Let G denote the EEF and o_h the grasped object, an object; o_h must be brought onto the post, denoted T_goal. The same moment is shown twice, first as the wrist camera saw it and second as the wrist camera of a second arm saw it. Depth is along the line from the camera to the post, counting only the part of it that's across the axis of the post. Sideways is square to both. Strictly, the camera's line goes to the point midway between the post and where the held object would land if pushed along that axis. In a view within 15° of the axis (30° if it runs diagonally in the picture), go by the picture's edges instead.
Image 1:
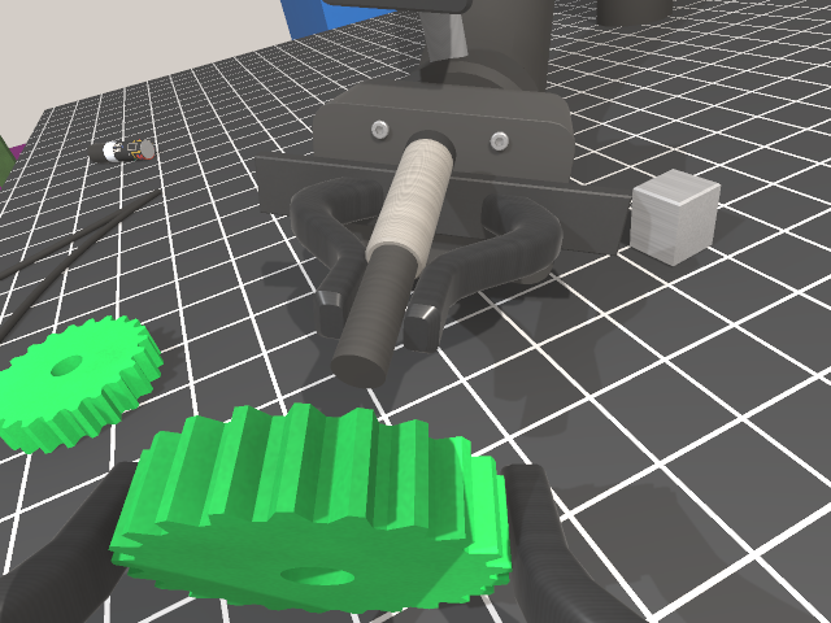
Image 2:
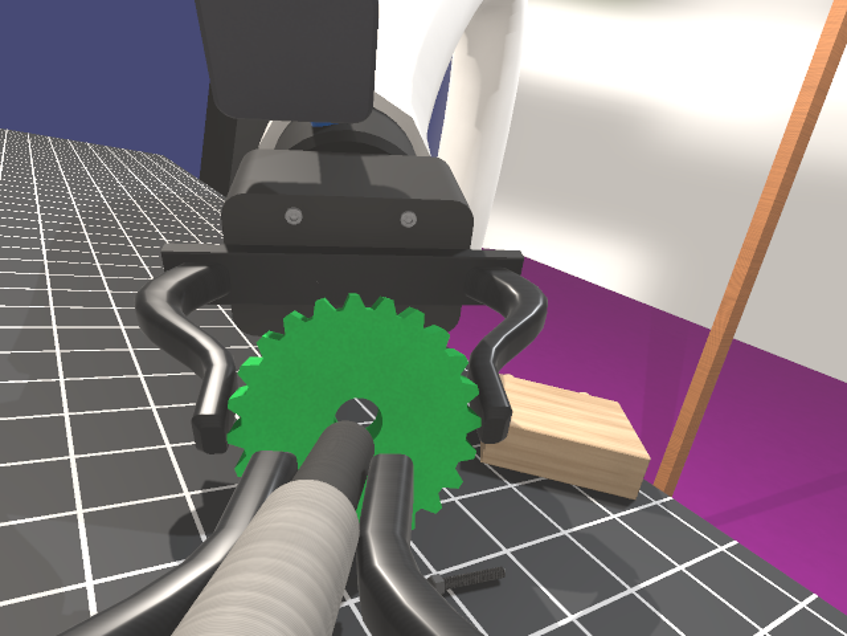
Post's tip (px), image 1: [358, 372]
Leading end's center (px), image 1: [327, 488]
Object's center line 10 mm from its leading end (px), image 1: [320, 556]
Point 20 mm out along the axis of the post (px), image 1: [323, 476]
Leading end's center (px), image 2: [358, 421]
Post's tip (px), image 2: [346, 448]
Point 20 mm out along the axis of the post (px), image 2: [361, 416]
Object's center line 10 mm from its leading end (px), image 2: [356, 411]
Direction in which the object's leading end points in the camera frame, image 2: [0.16, 0.05, -0.99]
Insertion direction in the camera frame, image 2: [-0.02, 0.11, -0.99]
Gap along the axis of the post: 21.1 mm
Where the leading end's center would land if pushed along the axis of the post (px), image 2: [341, 457]
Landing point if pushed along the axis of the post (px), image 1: [363, 378]
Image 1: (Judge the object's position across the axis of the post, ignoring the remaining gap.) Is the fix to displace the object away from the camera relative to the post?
No
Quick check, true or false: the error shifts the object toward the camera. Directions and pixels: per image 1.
False
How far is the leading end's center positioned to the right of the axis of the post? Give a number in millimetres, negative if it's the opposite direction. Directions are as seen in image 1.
1.2
